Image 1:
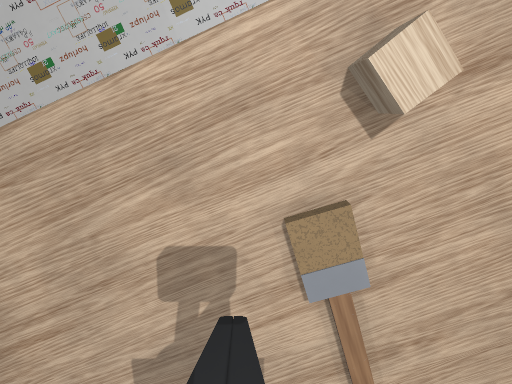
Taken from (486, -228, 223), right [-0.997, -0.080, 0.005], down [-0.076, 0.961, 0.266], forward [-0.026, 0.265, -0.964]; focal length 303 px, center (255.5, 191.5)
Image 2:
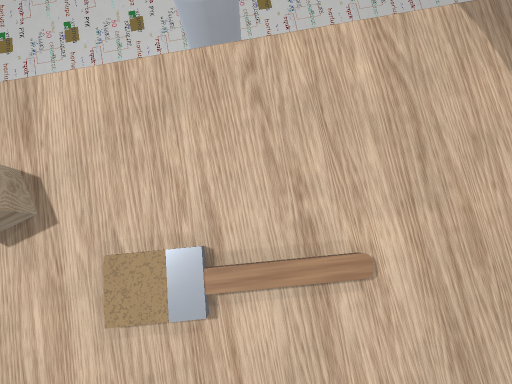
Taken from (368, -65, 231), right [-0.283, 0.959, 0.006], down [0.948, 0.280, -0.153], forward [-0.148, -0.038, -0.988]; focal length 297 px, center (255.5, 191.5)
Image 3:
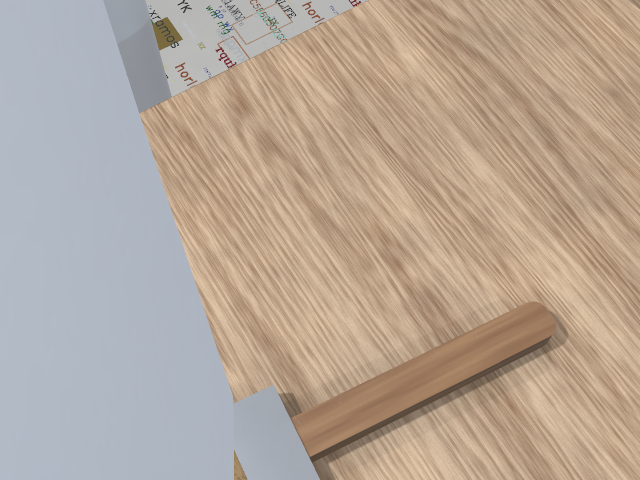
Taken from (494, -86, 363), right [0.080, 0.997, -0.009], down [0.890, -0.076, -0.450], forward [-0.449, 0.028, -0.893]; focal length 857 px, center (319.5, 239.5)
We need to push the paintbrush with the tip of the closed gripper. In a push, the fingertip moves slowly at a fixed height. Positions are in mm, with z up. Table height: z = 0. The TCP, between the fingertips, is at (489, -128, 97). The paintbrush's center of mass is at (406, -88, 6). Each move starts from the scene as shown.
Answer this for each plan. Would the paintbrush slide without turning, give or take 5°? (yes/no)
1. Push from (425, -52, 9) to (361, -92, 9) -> no
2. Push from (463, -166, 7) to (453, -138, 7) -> yes
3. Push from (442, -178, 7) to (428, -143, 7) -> yes
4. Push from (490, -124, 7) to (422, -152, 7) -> no
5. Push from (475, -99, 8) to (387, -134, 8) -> no
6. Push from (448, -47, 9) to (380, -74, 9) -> no
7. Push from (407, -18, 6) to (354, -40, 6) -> no
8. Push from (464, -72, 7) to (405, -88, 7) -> yes
